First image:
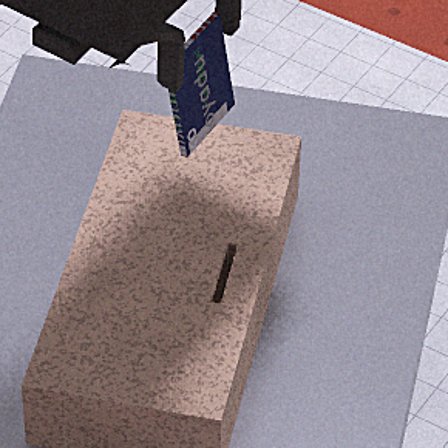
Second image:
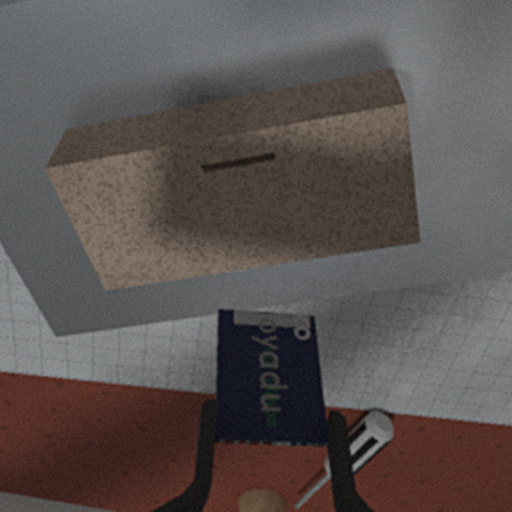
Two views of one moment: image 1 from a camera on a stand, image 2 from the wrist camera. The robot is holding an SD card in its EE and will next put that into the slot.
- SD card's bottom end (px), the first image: (208, 130)
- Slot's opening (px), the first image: (224, 272)
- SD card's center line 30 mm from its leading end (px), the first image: (193, 44)
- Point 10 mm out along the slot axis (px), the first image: (225, 248)
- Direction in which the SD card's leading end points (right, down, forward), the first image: [0.16, 0.67, 0.73]
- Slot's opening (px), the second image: (237, 163)
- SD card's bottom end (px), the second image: (266, 313)
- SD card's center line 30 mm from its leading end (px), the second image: (271, 433)
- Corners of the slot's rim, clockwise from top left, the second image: (200, 166), (273, 153), (274, 160), (203, 172)
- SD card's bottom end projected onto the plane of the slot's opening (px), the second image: (267, 167)
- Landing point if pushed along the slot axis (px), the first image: (206, 292)
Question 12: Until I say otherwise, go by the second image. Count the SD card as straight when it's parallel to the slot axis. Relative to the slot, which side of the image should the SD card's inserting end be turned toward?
Right
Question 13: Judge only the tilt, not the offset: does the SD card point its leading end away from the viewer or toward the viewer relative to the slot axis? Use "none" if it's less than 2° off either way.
Toward
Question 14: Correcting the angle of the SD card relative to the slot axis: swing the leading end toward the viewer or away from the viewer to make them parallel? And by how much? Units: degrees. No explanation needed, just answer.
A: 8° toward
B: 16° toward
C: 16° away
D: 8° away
D
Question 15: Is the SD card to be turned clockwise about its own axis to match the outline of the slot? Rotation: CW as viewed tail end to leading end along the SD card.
No
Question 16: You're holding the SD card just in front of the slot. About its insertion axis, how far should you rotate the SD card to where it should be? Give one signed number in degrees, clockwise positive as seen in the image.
-21°
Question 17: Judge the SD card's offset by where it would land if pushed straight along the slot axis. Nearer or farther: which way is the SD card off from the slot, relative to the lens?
Farther
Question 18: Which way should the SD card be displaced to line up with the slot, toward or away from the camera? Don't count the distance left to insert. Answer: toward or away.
toward
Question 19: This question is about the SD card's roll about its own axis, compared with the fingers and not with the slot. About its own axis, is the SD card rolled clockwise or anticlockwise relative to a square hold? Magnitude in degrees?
0°
